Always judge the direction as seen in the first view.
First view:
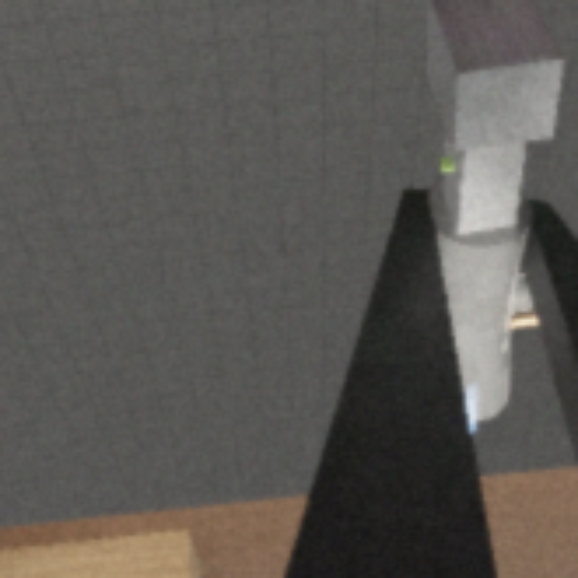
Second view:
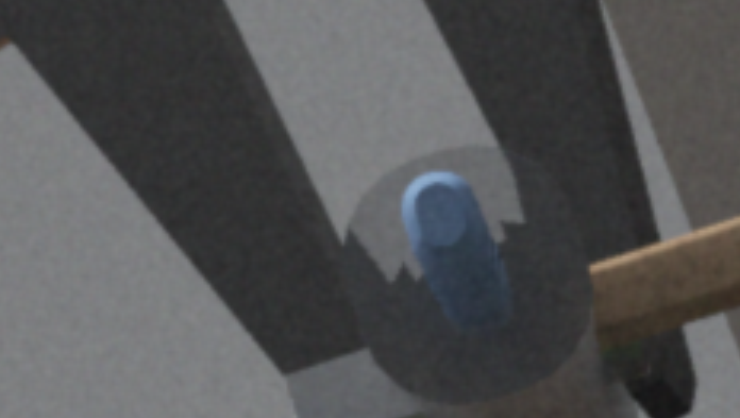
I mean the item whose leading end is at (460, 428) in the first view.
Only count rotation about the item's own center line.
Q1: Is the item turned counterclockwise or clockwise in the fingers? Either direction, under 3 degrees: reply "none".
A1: Counterclockwise
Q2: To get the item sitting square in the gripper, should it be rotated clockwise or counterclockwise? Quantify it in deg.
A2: Clockwise, 11.3 degrees
